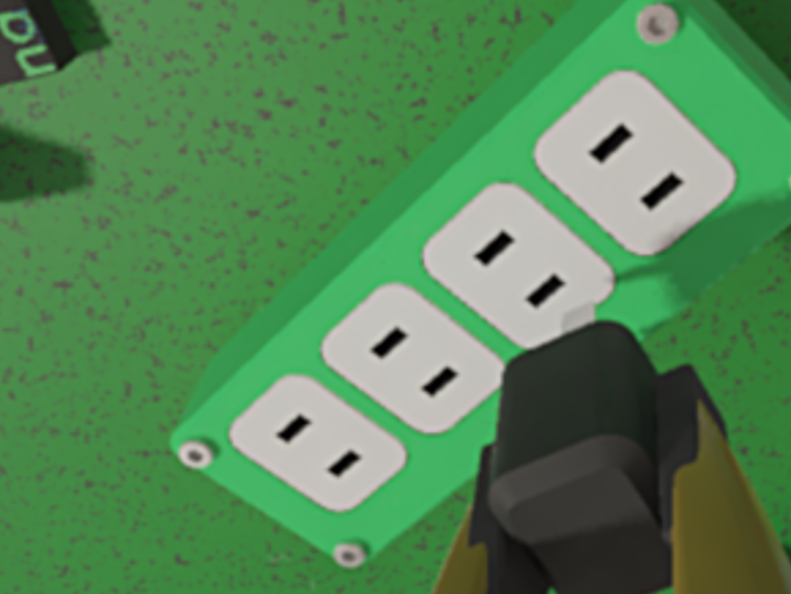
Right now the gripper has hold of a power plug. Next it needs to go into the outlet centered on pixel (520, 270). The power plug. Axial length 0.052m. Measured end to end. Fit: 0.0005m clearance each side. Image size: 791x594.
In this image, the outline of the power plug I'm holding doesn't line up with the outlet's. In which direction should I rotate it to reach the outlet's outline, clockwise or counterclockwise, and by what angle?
Counterclockwise, 17°.

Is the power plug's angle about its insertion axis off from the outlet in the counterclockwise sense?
No.

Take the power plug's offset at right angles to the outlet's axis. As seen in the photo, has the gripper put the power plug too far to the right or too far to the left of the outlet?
It has put it too far to the right.

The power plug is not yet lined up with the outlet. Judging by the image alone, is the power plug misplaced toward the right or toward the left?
Toward the right

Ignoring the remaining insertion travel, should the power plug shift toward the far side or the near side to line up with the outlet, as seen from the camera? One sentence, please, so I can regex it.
It should shift toward the near side.

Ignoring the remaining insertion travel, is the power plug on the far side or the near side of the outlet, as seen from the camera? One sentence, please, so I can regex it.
It is on the far side.
